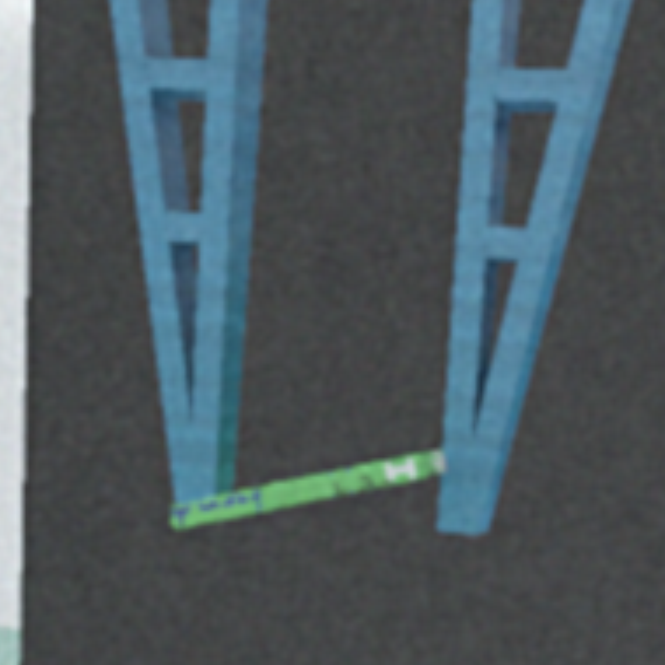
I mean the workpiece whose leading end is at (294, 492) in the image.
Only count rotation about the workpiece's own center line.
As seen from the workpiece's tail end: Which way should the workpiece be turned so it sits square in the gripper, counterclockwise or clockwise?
counterclockwise
